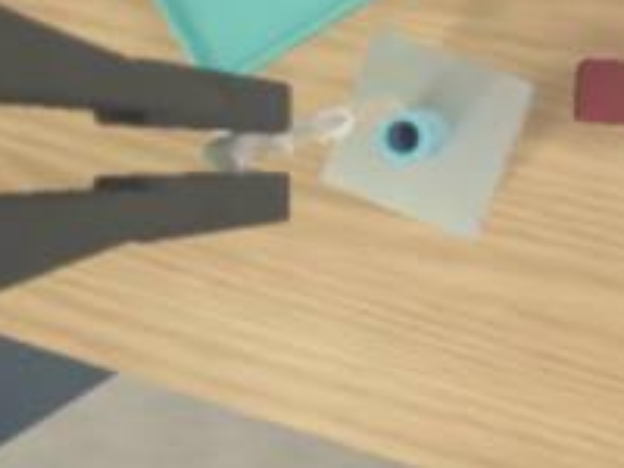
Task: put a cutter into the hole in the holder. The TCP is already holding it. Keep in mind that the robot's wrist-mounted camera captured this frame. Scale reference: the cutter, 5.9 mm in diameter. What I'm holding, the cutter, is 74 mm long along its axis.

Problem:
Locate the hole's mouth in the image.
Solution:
[402, 137]

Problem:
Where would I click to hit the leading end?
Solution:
[391, 106]

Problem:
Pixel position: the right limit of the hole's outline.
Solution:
[420, 137]

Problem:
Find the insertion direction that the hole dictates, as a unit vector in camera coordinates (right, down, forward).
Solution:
[0.13, -0.05, 0.99]

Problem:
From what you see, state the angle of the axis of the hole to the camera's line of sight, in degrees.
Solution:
10

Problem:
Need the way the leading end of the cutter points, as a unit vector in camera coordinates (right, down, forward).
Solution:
[0.26, -0.16, 0.95]

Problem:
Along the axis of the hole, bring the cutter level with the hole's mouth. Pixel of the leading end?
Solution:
[398, 106]

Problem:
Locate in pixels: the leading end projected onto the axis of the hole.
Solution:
[396, 138]

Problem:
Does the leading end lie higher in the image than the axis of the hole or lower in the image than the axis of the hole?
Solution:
Higher

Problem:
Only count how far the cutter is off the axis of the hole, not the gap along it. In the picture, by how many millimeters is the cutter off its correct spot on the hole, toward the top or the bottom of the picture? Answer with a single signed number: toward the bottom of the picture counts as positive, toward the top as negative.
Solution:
-7 mm

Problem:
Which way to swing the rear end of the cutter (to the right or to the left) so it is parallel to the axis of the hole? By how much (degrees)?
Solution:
8° right

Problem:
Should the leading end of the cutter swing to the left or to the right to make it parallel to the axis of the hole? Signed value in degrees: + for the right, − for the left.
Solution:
-8

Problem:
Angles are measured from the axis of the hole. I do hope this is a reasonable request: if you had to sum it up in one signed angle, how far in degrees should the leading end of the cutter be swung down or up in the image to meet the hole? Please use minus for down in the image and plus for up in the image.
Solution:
-6°

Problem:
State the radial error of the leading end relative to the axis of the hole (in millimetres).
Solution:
7
